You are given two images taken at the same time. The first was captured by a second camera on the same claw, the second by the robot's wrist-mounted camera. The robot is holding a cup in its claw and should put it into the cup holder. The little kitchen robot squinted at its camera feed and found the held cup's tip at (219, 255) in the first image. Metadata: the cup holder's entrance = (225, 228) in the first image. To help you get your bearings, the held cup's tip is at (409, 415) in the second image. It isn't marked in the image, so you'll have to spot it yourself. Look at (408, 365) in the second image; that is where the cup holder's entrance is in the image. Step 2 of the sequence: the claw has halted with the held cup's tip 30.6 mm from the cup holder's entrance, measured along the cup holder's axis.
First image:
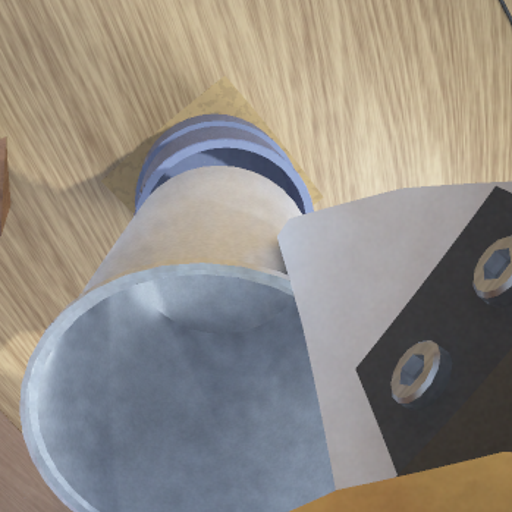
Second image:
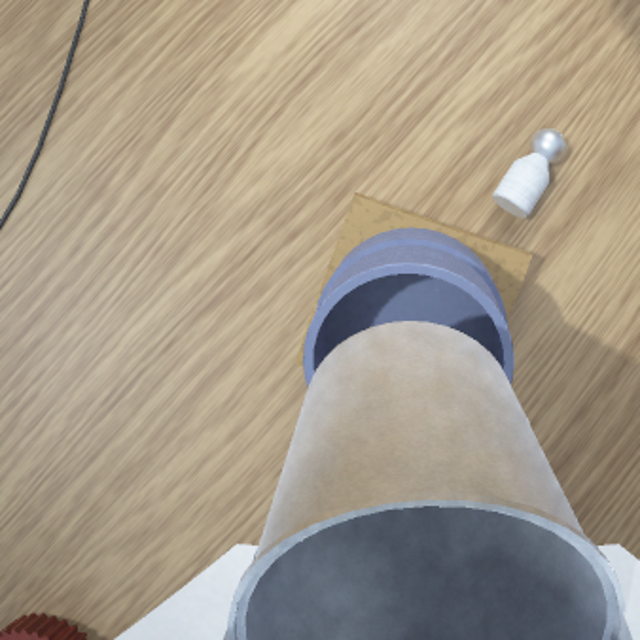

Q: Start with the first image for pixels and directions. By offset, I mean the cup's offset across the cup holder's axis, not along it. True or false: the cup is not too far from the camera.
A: True

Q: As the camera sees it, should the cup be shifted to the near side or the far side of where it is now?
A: the far side

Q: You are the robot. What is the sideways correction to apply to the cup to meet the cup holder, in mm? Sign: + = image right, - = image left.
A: +4 mm

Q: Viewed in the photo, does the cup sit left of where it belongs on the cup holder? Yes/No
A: Yes
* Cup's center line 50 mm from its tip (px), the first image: (213, 335)
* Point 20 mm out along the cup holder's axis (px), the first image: (230, 247)
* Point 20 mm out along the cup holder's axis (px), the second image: (406, 387)
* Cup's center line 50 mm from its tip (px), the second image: (418, 525)
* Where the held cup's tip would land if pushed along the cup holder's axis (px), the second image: (411, 377)
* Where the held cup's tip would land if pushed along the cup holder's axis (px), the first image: (213, 224)

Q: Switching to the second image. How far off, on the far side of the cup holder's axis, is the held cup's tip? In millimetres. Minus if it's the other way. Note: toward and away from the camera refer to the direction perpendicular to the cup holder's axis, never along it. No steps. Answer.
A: 4

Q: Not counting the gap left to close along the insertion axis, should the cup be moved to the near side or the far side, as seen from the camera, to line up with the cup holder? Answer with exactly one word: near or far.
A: near
